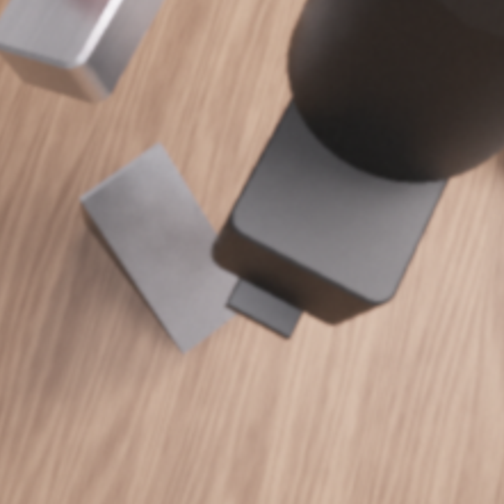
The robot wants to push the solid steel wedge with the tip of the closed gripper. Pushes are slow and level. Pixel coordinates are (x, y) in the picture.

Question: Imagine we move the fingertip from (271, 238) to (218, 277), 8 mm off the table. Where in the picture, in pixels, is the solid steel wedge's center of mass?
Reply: (155, 234)

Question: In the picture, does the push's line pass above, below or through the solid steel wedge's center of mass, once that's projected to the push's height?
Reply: Below it

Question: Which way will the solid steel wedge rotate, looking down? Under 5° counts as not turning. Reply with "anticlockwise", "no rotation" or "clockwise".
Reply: clockwise
